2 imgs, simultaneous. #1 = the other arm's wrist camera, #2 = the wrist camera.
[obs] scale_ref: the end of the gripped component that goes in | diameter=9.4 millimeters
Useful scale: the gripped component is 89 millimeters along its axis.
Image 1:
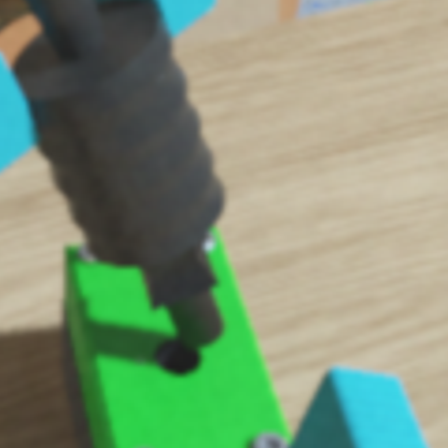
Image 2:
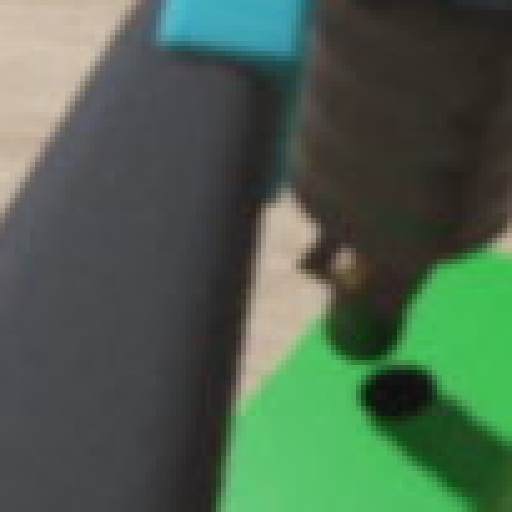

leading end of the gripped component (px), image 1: (202, 331)
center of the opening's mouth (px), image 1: (178, 357)
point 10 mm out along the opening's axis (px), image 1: (183, 324)
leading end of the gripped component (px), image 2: (362, 330)
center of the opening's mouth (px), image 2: (397, 390)
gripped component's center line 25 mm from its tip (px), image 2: (397, 192)
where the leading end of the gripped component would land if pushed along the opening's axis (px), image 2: (368, 381)
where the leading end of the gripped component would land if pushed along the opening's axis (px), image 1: (197, 355)
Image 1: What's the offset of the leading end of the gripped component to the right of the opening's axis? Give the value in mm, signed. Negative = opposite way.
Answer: +3.6
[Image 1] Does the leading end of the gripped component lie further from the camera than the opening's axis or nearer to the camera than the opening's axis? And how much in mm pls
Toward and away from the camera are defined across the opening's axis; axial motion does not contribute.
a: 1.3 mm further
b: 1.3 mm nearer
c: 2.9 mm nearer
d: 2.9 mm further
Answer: a
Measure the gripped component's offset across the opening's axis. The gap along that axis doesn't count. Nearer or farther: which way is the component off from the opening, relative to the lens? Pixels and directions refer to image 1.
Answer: Farther
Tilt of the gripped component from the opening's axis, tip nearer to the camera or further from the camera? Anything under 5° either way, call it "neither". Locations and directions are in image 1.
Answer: neither
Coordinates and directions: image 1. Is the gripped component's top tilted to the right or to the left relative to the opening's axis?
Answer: left
